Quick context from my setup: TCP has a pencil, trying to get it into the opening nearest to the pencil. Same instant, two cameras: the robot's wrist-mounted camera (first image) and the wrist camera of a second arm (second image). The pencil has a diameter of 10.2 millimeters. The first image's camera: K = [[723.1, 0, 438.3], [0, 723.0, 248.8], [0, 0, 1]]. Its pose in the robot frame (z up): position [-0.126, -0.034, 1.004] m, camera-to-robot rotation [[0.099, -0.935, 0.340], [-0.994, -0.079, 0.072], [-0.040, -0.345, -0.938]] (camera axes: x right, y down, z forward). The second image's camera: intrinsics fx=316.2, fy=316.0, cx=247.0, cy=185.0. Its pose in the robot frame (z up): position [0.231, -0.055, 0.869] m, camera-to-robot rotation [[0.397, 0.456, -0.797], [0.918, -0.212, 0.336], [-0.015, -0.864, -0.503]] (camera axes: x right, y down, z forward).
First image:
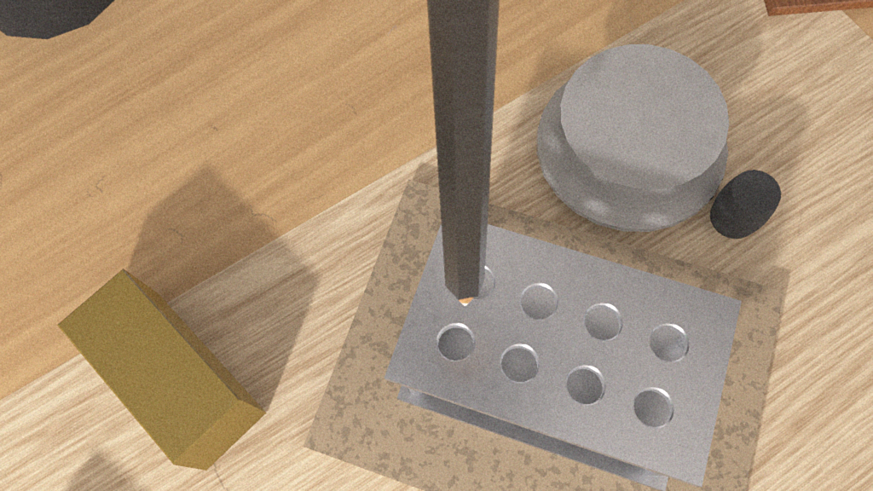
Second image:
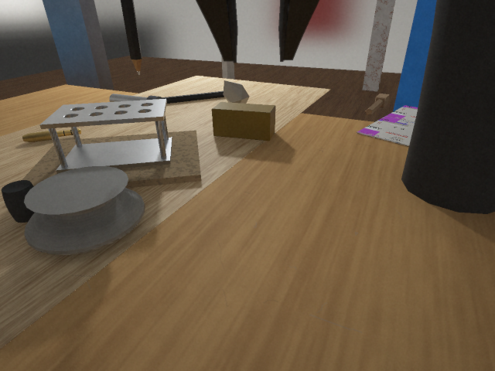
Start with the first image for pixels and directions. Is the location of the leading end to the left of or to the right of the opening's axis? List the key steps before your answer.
Leading end at [465, 303], opening at [455, 342]
Gap along the axis ≈ 27.7 mm
Pushed straight in, it lands at [465, 328]
Its miss has a component of 10.0 px to the right
Scale that way ≈ 3.27 px/mm
Offset = 10.0 / 3.27 = 3.1 mm
So: right
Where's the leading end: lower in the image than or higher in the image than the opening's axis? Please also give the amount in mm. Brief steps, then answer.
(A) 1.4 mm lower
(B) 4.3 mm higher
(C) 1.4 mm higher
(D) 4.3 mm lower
Leading end at [465, 303], opening at [455, 342]
Gap along the axis ≈ 27.7 mm
Pushed straight in, it lands at [465, 328]
Its miss has a component of 13.7 px toward the top of the picture
Scale that way ≈ 3.2 px/mm
Offset = 13.7 / 3.2 = 4.3 mm
So: B
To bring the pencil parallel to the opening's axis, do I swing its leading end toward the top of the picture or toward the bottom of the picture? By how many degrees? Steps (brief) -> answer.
Leading end at [465, 303]
50 mm back along its center line: [464, 211]
If it were straight, that would be at [463, 237]
The difference has a component of 26.8 px toward the top of the picture
At about 4.46 px/mm, that's 26.8 / 4.46 = 6.0 mm
Its top leans asin(6.0 / 50) = 7° that way, so its leading end points toward the bottom of the picture
So: 7° up
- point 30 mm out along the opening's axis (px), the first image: [453, 317]
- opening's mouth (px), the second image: [146, 104]
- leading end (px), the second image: [139, 74]
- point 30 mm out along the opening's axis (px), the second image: [141, 71]
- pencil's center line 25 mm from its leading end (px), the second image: [134, 44]
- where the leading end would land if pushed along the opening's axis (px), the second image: [144, 106]
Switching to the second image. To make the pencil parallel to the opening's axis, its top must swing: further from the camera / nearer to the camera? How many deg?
7° further
